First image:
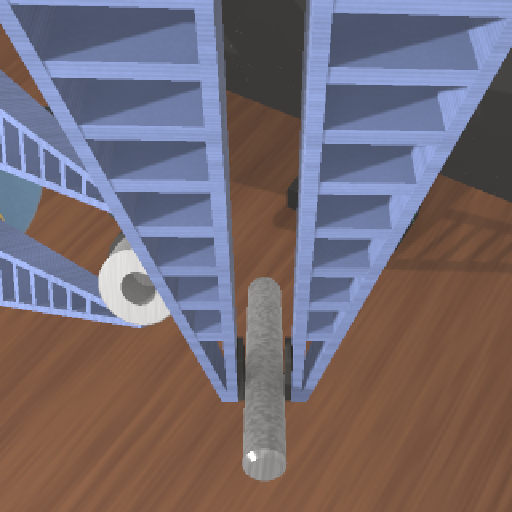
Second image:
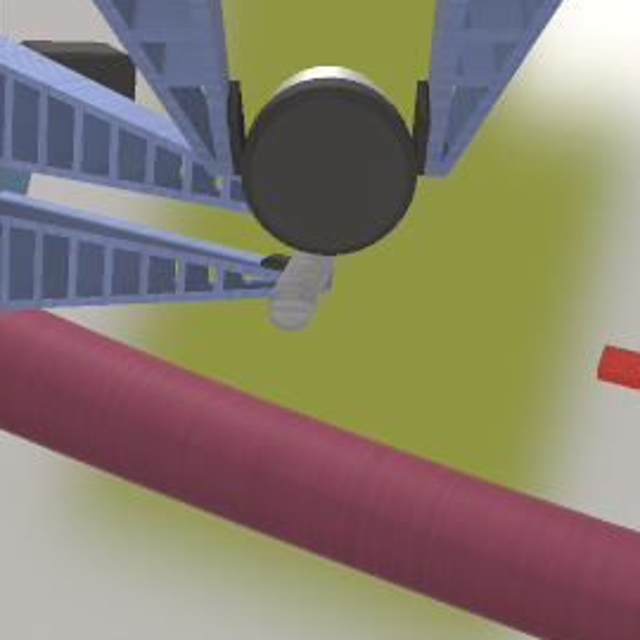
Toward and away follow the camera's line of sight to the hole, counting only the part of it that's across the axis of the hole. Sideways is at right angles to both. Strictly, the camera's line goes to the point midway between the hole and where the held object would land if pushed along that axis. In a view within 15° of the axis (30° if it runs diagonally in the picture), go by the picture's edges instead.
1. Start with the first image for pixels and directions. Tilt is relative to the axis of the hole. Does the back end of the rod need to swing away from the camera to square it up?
No
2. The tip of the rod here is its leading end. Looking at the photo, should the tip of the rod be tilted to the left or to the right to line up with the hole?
To the right.
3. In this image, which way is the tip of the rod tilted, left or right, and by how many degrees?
Left, 6 degrees
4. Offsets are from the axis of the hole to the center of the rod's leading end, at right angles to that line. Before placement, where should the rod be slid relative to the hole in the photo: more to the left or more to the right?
It should be slid more to the left.
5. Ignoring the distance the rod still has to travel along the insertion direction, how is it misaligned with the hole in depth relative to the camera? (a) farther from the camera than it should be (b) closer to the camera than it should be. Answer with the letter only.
b
